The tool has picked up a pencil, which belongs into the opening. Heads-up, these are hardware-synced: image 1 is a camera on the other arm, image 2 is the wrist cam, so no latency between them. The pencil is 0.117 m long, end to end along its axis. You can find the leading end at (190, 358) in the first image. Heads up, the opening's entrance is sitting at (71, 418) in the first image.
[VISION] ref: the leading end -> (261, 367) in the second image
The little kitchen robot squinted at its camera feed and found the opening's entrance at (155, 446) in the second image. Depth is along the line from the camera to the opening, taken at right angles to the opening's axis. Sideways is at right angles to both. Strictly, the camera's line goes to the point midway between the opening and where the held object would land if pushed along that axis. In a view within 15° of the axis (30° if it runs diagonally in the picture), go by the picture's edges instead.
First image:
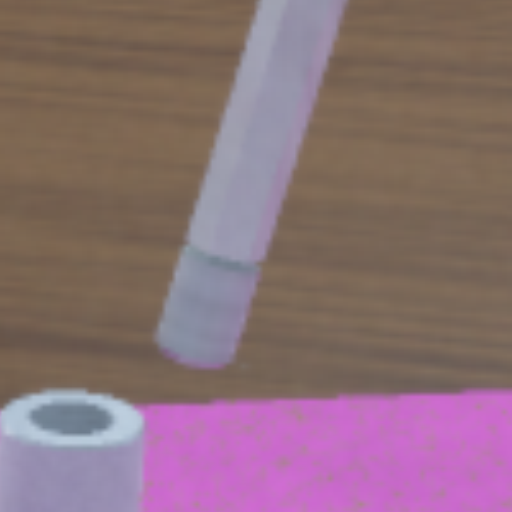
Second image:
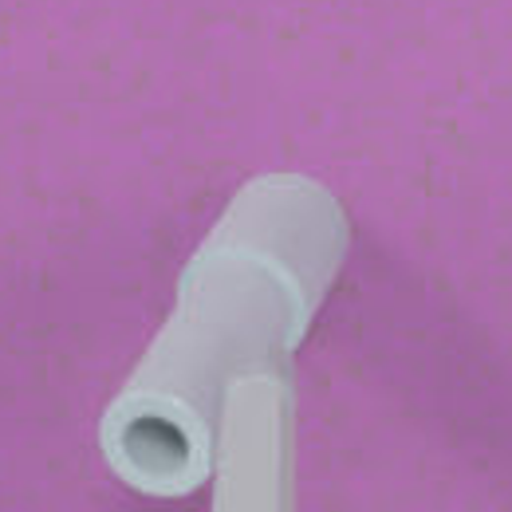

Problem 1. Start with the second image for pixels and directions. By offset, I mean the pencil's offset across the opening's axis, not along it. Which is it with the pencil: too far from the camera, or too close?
Too close to the camera, 18 mm.
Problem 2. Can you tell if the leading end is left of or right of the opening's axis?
Right
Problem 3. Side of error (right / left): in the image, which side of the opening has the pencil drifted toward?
Right
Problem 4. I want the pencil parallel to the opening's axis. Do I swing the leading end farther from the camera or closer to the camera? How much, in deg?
10.9 degrees closer
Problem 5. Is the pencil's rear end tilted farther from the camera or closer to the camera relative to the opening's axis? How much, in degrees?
10.9 degrees closer
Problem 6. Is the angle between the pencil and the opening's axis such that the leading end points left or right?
Left
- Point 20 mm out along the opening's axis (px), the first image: (82, 225)
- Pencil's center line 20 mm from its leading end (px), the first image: (249, 172)
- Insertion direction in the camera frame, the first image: [0.00, 0.89, 0.46]
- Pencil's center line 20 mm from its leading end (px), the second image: (257, 444)
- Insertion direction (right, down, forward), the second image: [0.30, -0.47, 0.83]
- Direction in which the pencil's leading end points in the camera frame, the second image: [0.06, -0.41, 0.91]
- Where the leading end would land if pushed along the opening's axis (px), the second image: (264, 363)
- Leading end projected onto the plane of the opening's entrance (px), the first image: (189, 366)
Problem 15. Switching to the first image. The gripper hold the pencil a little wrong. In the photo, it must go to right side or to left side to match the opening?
Left side
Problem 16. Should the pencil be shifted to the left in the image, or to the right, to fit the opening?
It should be shifted to the left.
